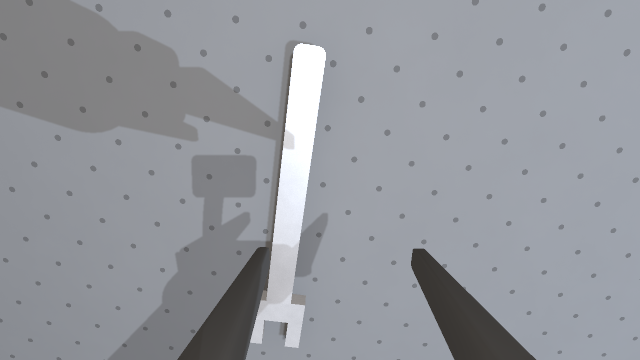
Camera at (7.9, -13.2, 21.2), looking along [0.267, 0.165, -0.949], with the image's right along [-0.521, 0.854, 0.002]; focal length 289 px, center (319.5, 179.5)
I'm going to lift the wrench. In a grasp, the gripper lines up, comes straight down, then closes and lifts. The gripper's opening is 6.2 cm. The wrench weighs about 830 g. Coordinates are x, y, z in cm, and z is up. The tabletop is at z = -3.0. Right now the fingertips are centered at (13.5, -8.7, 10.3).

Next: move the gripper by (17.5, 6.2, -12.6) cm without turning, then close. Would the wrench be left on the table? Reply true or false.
true

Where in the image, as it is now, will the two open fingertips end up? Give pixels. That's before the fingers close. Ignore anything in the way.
(262, 338) and (321, 339)

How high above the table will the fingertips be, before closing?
0.7 cm

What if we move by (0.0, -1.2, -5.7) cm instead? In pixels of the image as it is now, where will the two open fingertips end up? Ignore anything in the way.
(266, 194) and (367, 195)

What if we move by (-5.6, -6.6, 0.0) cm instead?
(177, 49) and (356, 51)

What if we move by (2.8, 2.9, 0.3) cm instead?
(295, 330) and (427, 331)

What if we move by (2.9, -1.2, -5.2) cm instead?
(244, 234) and (343, 235)

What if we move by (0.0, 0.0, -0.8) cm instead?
(272, 246) and (406, 247)

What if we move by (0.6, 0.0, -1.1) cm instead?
(266, 253) and (396, 254)

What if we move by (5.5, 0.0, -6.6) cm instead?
(247, 260) and (335, 261)

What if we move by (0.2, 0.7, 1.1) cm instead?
(278, 283) and (430, 284)
